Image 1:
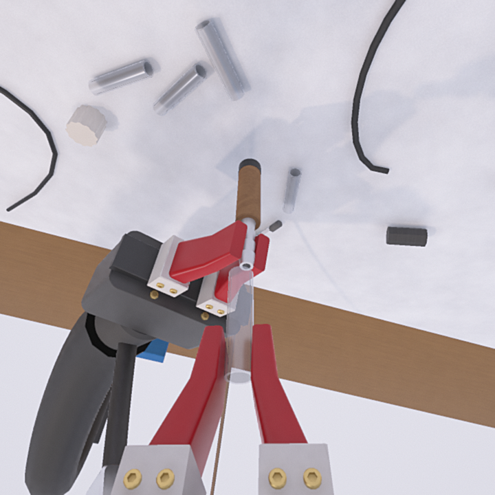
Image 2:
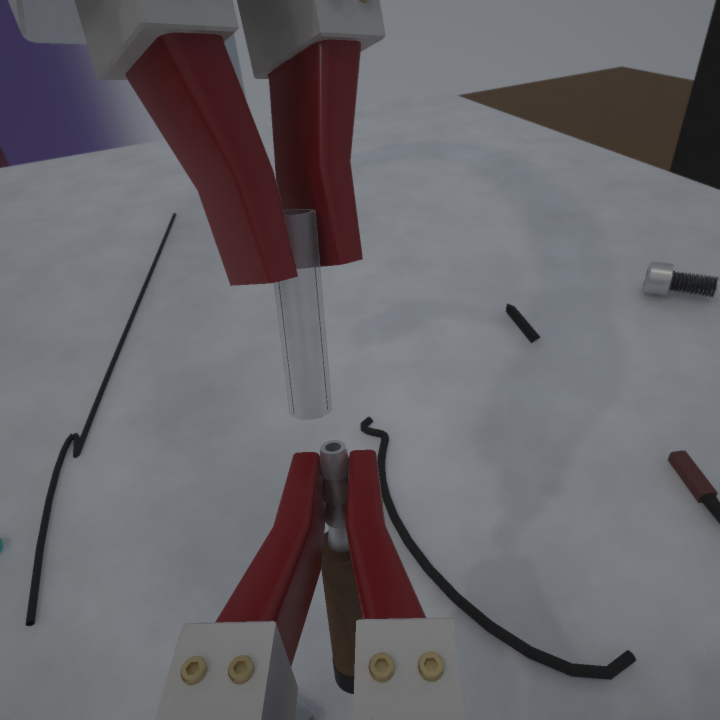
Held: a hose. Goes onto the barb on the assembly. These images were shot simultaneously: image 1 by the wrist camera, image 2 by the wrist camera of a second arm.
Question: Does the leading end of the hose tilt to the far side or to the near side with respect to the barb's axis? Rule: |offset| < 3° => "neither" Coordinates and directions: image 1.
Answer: neither
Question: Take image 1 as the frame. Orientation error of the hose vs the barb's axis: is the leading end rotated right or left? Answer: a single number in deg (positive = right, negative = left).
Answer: -1
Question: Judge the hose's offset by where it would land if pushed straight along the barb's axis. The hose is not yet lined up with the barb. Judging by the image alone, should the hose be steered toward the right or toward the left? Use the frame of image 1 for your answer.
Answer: Toward the right
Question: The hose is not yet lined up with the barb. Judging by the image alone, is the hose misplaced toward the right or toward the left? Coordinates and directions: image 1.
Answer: Toward the left
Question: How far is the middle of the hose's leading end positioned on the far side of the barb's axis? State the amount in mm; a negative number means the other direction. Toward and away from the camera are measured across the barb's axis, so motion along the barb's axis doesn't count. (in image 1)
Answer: -5
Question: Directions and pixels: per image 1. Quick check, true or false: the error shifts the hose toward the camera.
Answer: True
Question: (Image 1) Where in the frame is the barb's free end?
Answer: (246, 266)
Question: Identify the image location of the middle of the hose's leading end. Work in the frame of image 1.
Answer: (241, 273)
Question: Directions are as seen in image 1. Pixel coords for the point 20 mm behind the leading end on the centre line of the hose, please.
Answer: (240, 312)
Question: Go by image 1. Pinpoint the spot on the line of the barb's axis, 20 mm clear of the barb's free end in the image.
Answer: (245, 302)
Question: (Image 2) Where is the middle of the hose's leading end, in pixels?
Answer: (310, 410)
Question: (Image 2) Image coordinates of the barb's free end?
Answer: (333, 446)
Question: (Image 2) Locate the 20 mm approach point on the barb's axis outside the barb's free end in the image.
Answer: (324, 372)
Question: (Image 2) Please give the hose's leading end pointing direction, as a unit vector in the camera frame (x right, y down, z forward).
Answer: [0.05, 0.93, 0.37]
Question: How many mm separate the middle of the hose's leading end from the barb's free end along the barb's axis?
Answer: 9 mm
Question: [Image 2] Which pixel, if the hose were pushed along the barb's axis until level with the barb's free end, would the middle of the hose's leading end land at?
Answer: (314, 441)
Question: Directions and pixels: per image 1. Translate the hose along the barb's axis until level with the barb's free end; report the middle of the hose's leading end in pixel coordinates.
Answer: (241, 258)
